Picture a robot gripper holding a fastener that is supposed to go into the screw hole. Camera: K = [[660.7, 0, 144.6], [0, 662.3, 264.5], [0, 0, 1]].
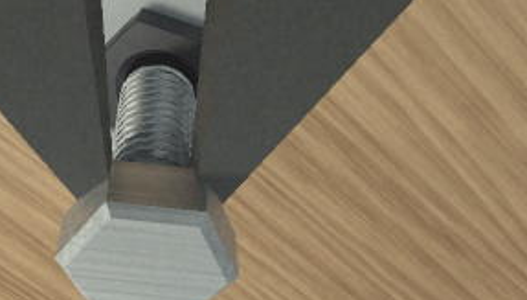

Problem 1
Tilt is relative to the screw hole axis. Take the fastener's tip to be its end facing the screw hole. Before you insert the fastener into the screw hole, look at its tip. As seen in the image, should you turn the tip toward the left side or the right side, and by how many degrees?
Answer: The right side, 10 degrees
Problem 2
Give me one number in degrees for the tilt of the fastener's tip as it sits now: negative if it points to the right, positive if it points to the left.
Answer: +10°
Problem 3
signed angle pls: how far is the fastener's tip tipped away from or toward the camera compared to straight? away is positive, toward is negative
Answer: +7°
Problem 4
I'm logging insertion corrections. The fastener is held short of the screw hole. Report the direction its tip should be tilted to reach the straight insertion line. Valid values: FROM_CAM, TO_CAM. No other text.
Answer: TO_CAM
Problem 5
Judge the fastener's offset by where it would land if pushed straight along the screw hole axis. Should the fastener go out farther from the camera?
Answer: Yes
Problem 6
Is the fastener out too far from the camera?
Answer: No
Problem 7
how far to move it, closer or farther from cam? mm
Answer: farther, 1.3 mm
